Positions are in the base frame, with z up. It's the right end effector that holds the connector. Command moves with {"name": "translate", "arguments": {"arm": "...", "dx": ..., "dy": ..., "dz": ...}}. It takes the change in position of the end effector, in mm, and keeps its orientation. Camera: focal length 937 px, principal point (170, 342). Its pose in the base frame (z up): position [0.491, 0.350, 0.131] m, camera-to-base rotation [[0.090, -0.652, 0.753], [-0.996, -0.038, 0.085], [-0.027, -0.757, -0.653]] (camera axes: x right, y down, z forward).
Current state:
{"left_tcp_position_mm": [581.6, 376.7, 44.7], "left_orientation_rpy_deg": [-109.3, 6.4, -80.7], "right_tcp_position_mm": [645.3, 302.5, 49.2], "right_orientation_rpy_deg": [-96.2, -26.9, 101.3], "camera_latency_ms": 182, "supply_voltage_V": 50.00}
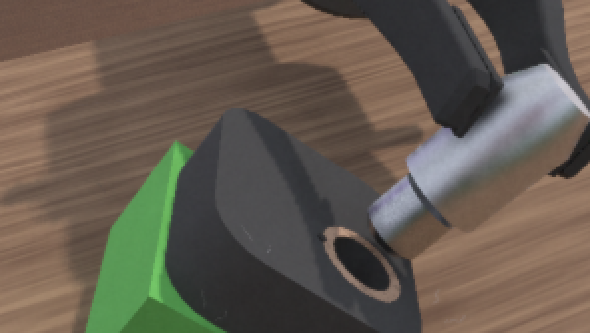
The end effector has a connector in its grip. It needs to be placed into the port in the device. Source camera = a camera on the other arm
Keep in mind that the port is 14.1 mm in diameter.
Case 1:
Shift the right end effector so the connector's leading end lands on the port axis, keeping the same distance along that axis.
{"name": "translate", "arguments": {"arm": "right", "dx": -6.5, "dy": 2.5, "dz": 1.7}}

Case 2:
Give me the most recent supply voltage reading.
50.00 V

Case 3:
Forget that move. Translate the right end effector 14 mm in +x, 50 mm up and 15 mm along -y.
{"name": "translate", "arguments": {"arm": "right", "dx": 14.0, "dy": -15.0, "dz": 50.0}}
